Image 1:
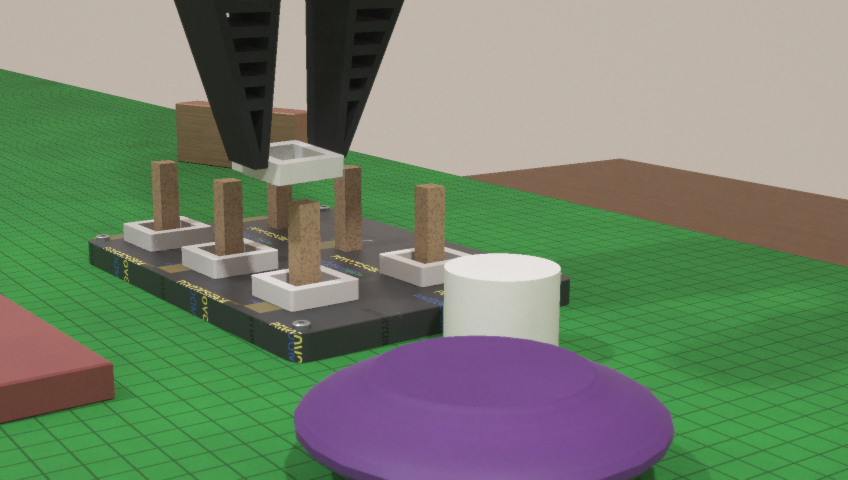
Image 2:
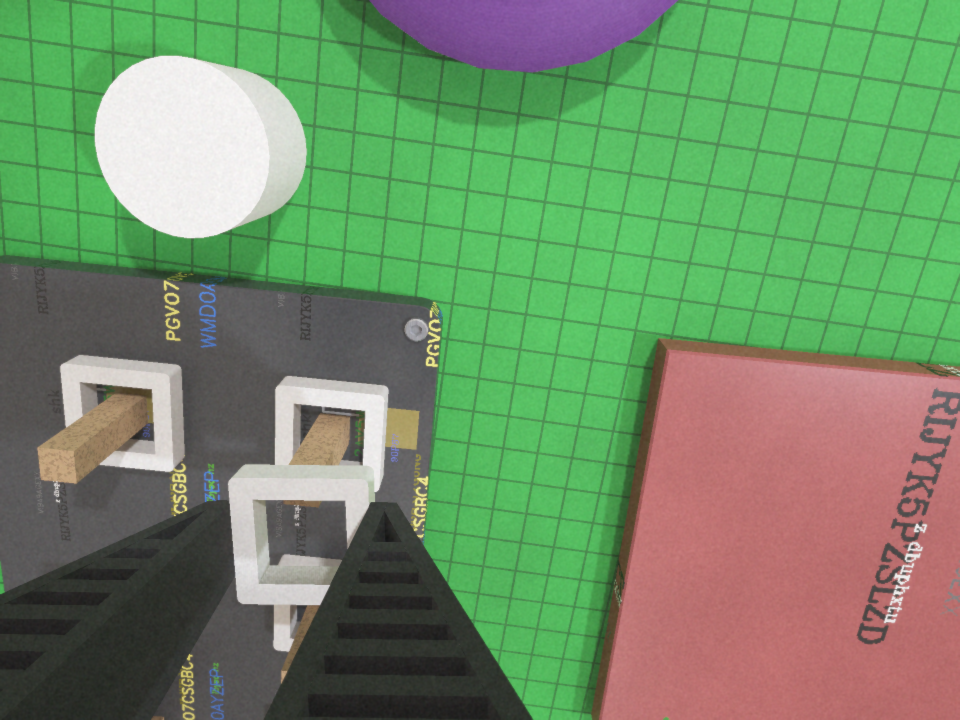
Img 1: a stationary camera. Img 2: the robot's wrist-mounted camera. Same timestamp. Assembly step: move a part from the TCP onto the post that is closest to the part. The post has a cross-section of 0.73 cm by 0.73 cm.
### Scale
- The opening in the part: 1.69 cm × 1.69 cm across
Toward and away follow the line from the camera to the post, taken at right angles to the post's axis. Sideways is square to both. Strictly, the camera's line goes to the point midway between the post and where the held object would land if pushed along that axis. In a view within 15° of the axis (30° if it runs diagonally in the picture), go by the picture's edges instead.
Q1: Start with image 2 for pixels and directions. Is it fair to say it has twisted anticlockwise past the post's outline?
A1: Yes
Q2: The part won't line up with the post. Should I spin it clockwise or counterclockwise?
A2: Spin it 5° clockwise.
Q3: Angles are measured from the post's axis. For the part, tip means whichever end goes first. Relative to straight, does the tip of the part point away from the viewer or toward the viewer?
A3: away
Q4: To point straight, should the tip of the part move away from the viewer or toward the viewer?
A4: toward
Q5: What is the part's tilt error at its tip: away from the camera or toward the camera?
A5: The tip is off by 5° away from the camera.
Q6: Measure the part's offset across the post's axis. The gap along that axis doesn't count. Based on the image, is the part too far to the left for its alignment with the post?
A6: No
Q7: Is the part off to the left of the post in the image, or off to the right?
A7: It's off to the right.
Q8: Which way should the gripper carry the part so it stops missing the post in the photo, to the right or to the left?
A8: It should carry it to the left.
